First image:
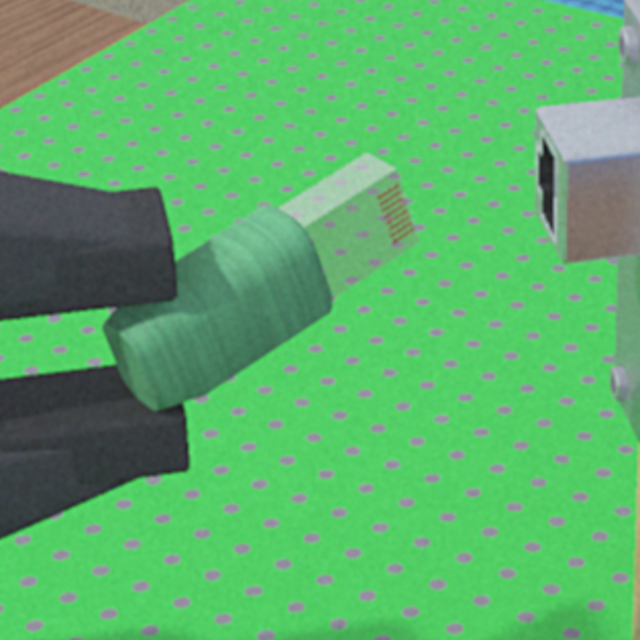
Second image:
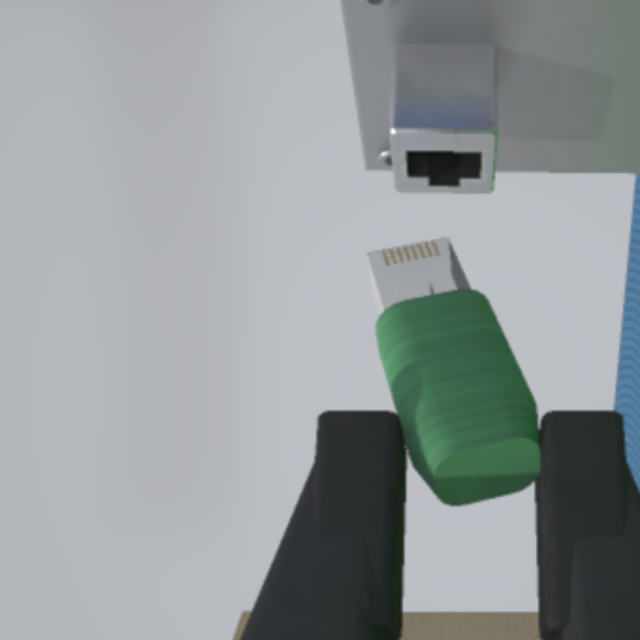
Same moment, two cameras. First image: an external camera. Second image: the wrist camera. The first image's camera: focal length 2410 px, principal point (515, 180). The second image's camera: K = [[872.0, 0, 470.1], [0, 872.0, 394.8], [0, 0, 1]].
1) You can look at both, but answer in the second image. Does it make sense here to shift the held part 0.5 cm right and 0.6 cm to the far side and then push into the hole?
Not yet. Tilt the held part's back end 13° left and 25° to the far side, pivoting on its tip. Then make that move, and push it straight in.
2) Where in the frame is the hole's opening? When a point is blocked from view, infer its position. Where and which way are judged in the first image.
(548, 185)
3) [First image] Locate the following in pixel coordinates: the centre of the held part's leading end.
(394, 196)
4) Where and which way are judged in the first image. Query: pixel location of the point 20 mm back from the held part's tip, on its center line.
(268, 277)
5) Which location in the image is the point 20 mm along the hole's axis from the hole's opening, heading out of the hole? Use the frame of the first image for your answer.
(400, 202)
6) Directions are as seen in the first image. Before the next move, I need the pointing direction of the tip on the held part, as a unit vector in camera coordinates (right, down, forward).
[0.76, -0.50, 0.41]
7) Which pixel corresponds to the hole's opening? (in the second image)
(444, 164)
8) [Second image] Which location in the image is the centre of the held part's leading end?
(409, 263)
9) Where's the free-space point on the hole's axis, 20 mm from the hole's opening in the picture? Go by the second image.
(442, 274)
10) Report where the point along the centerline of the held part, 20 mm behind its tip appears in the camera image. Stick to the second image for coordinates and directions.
(442, 352)
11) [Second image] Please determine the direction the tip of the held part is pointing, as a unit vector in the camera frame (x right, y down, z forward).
[-0.26, -0.66, 0.71]
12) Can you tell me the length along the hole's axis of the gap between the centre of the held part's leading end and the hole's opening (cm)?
2.2 cm
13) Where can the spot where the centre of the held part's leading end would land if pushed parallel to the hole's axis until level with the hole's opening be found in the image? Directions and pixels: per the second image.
(413, 137)
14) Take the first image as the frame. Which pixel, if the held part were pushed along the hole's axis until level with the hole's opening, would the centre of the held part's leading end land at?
(561, 177)
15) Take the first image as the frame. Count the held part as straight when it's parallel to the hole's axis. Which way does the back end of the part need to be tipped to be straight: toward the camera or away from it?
The back end needs to be tipped away from the camera.
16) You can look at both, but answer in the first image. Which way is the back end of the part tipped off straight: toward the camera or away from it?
The back end is tipped toward the camera.
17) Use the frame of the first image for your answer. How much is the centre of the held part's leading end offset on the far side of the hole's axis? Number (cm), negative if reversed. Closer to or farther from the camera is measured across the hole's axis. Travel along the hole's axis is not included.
-0.8
